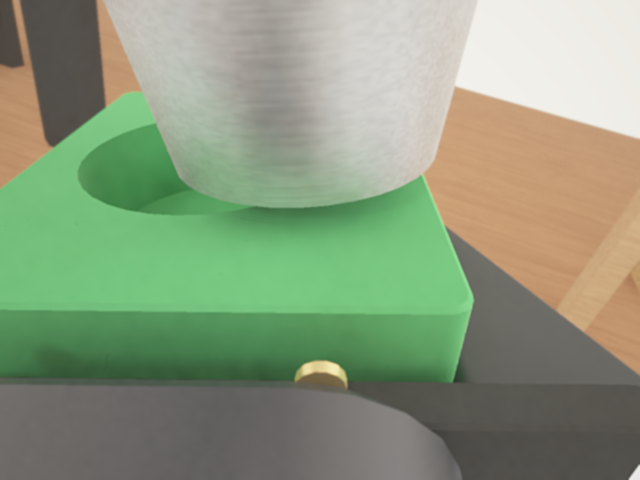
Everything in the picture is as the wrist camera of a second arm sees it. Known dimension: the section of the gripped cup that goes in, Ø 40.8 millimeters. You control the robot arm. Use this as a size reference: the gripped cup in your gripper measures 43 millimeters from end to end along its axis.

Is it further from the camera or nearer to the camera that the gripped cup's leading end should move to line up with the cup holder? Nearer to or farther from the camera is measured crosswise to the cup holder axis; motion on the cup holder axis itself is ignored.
further
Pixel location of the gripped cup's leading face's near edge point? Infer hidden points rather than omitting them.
(325, 205)
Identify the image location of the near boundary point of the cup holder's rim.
(201, 214)
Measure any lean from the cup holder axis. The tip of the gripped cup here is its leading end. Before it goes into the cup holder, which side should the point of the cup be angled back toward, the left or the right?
It should be angled back toward the left.
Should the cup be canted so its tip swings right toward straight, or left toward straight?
Left
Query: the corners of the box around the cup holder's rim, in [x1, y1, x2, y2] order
[77, 114, 329, 214]
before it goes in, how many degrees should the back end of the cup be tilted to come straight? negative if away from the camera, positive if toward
+2°
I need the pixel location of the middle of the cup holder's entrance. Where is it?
(209, 153)
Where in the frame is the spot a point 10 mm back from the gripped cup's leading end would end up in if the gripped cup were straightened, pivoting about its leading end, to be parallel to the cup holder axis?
(304, 83)
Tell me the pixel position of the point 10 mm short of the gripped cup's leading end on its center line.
(301, 83)
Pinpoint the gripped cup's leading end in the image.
(305, 146)
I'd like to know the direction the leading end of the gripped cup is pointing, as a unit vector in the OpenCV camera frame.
[0.05, 0.84, 0.54]
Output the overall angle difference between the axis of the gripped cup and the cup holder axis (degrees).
3
